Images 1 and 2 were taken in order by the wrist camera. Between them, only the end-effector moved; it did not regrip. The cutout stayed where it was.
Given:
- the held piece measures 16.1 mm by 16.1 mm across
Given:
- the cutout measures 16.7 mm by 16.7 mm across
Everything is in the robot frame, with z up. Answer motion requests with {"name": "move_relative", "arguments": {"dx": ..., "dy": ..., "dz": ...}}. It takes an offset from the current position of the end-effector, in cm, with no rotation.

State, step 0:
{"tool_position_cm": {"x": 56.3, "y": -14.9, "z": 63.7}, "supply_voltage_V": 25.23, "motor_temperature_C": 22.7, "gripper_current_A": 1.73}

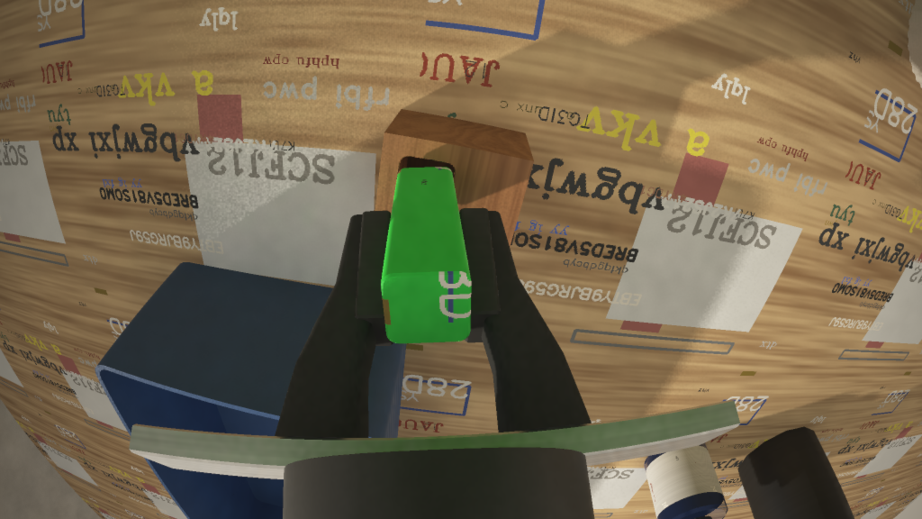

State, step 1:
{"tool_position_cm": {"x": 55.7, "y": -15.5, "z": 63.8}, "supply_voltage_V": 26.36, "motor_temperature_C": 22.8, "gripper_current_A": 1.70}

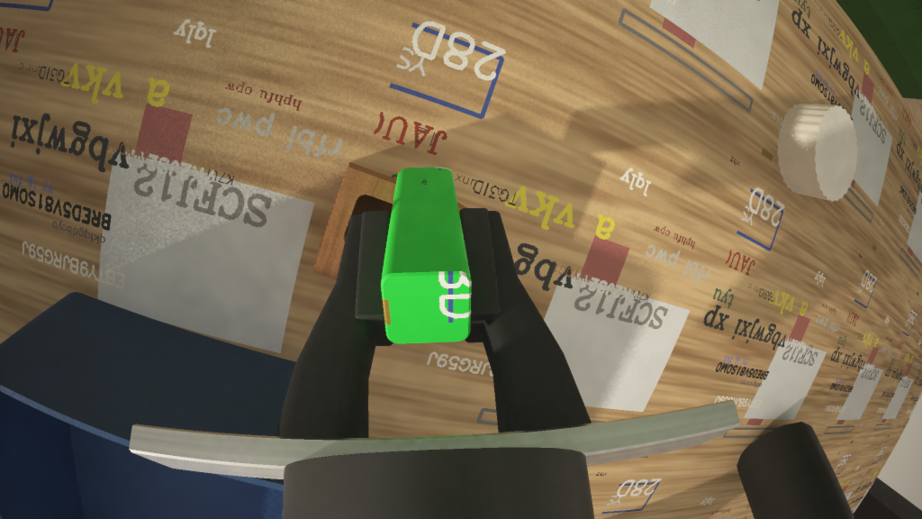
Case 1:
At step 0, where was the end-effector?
{"x": 56.3, "y": -14.9, "z": 63.7}
